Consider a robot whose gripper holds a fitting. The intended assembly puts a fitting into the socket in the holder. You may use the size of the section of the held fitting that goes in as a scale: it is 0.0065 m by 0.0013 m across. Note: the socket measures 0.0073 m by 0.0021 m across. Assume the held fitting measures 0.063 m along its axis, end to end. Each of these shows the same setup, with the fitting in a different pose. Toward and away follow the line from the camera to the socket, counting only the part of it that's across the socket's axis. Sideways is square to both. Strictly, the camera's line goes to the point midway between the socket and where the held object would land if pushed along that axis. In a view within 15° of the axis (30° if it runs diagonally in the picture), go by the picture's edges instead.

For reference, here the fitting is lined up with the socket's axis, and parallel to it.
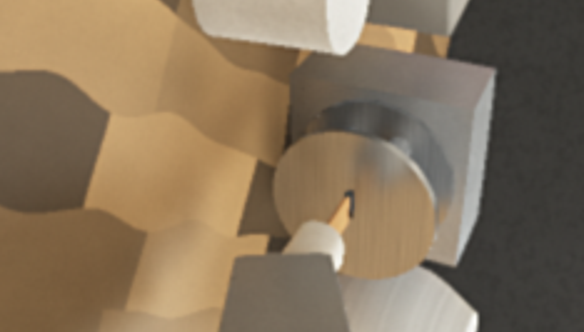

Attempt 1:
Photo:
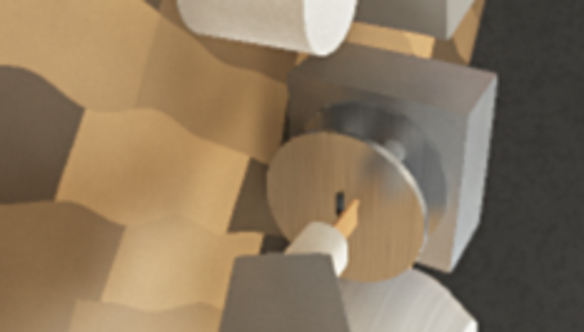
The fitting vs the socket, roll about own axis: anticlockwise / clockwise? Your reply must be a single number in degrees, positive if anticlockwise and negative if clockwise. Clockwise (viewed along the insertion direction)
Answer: 0
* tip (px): (354, 210)
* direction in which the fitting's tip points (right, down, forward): [0.54, -0.62, 0.57]

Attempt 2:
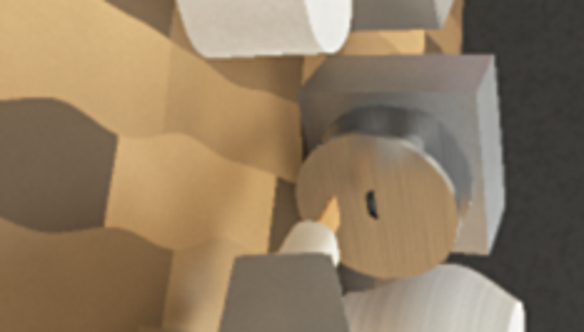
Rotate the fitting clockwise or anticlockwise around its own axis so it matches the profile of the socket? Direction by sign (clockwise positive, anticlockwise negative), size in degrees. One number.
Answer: 0
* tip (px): (335, 207)
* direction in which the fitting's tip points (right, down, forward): [0.40, -0.65, 0.64]

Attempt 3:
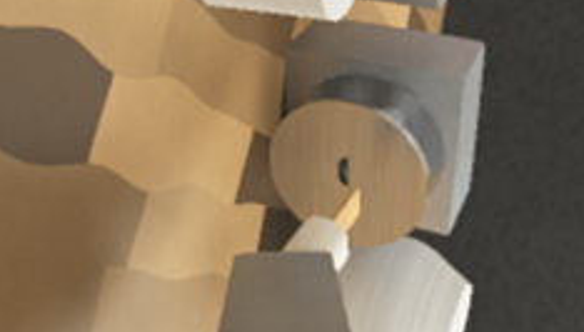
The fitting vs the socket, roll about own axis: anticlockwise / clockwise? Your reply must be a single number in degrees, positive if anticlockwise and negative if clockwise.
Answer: 0
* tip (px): (356, 200)
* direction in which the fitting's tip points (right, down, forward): [0.54, -0.67, 0.52]

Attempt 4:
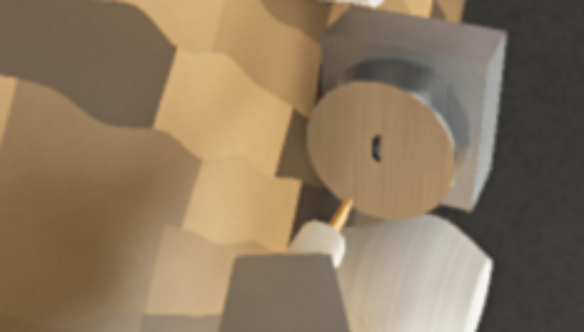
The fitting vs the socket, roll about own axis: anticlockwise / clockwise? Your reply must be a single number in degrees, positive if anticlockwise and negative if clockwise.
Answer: -15
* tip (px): (346, 208)
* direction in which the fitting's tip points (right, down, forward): [0.48, -0.64, 0.60]

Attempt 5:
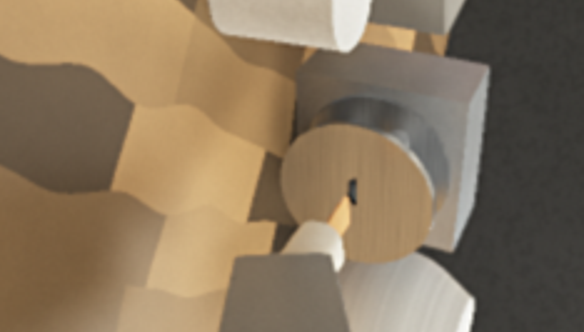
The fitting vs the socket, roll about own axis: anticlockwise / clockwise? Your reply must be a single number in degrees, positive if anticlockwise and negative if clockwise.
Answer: 6
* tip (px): (346, 208)
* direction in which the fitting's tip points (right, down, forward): [0.48, -0.64, 0.60]

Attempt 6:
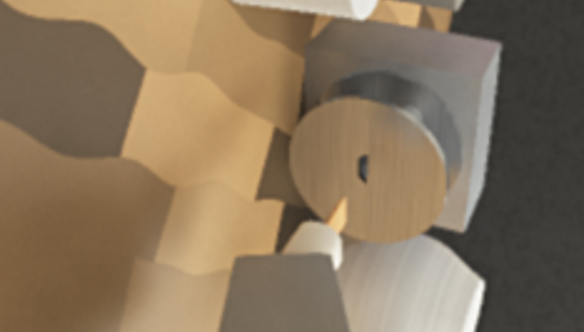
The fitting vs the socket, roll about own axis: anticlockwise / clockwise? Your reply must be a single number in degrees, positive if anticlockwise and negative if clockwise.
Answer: 0
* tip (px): (343, 208)
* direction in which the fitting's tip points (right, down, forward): [0.46, -0.64, 0.62]

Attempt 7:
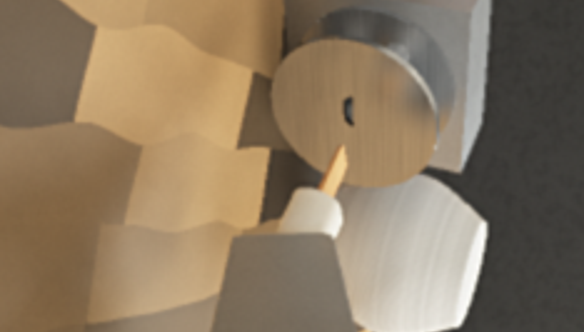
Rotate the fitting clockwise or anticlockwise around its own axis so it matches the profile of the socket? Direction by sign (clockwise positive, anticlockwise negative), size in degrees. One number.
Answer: 0
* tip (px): (342, 153)
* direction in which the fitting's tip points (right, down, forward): [0.41, -0.84, 0.35]
